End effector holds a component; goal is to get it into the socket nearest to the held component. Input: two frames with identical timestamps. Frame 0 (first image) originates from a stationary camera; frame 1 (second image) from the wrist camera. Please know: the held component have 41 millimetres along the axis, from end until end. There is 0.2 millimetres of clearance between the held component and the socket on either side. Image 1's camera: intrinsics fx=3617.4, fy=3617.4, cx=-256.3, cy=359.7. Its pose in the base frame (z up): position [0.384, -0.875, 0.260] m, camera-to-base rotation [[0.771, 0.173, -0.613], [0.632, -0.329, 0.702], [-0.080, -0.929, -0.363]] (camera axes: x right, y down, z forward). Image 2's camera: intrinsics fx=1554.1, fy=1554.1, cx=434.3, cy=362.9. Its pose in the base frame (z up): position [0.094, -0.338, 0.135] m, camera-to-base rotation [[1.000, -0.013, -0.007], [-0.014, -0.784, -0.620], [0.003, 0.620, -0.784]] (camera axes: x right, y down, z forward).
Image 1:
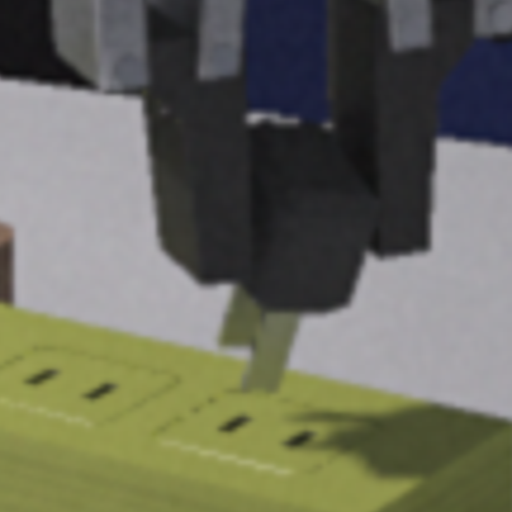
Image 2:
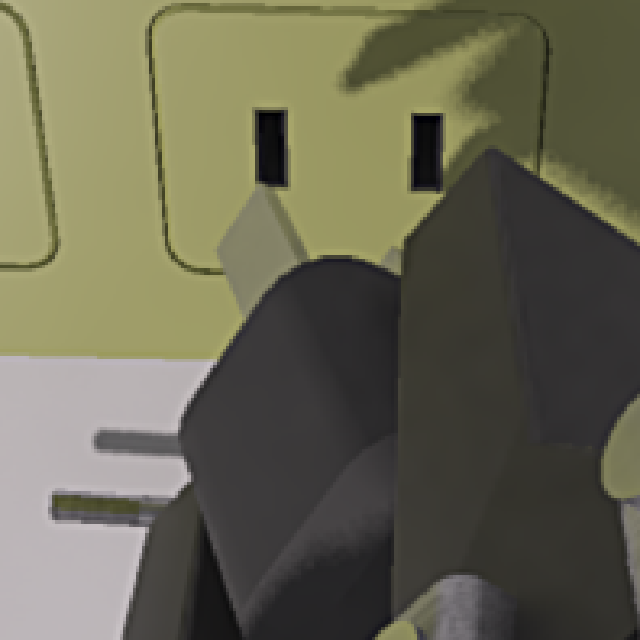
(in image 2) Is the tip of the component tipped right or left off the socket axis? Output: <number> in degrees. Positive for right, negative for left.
-19

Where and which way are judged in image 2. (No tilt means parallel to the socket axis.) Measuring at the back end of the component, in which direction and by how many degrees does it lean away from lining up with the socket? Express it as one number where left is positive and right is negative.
-19°

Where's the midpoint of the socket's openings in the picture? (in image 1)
(266, 431)

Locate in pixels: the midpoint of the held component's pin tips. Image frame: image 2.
(312, 248)

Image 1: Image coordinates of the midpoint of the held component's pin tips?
(246, 368)

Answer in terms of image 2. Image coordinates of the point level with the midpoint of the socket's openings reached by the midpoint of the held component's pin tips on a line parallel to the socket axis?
(320, 170)

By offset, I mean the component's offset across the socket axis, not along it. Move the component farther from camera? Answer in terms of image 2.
No

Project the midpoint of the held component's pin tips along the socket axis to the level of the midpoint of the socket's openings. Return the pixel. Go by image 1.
(248, 432)

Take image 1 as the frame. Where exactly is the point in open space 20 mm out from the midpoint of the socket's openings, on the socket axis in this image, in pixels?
(263, 318)

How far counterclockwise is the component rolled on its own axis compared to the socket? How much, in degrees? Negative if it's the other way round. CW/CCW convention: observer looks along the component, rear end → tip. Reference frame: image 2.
-35

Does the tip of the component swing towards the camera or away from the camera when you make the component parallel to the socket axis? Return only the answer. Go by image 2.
Towards

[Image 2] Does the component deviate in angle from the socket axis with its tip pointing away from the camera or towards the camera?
Away

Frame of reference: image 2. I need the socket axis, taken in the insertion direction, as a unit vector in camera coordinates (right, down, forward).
[0.00, -0.62, 0.78]

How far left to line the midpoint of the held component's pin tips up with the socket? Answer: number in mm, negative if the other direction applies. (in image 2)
-2

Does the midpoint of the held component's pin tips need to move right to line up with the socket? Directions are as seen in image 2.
Yes

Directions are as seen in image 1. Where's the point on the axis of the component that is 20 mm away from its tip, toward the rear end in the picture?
(277, 266)

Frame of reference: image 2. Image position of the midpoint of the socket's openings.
(349, 151)

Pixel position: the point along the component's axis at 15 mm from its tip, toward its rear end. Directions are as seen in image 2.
(370, 361)

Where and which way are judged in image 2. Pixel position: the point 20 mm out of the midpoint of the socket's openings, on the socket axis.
(337, 294)
